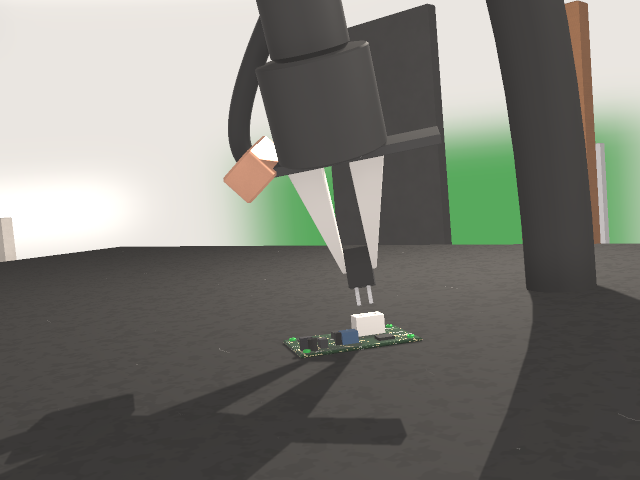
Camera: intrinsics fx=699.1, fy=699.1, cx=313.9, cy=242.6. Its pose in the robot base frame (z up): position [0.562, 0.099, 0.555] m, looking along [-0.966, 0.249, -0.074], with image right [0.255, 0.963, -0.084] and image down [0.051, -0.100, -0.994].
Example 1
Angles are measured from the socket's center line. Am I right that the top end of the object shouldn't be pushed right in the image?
No

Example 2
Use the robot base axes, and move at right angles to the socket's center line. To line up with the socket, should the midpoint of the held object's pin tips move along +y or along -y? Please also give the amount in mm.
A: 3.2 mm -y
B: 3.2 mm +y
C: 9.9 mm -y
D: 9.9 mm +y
B

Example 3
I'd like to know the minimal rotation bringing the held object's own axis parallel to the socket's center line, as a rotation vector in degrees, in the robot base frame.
[0, 16, 0]

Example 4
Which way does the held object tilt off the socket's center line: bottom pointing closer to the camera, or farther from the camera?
closer

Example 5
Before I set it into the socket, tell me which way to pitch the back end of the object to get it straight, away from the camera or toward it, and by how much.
Toward the camera by 15°

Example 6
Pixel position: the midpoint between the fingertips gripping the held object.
[359, 269]

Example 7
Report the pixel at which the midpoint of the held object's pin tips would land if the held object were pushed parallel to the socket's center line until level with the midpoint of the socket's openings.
[366, 316]

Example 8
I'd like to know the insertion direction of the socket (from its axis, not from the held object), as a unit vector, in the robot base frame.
[0.00, 0.00, -1.00]

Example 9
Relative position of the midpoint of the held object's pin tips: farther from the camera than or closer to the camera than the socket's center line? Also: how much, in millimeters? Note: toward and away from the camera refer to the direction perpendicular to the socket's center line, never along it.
Can't tell exactly from this view: probably between 15.0 mm closer and 1.0 mm farther. I'd look again from closer, or from another side.

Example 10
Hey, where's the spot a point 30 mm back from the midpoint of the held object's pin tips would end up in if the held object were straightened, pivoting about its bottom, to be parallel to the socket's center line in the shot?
[361, 258]

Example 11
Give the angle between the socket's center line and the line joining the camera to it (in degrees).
80 degrees

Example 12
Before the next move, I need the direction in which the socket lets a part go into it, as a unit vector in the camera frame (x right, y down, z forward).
[0.08, 0.99, 0.07]

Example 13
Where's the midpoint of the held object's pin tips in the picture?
[365, 304]

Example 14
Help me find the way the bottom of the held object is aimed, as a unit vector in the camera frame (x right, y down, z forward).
[0.15, 0.97, -0.20]

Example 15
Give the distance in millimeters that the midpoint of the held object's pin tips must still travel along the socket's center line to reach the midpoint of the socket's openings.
8.0 mm

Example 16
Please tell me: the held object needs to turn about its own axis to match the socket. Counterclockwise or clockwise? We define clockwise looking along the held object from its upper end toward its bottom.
counterclockwise

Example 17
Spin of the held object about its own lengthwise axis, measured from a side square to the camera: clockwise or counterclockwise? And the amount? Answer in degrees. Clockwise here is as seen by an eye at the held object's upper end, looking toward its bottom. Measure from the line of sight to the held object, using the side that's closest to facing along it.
Can't tell exactly from this view: probably between 29 degrees clockwise and 1 degree counterclockwise. A closer look or another angle would help.

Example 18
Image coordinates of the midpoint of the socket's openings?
[367, 314]
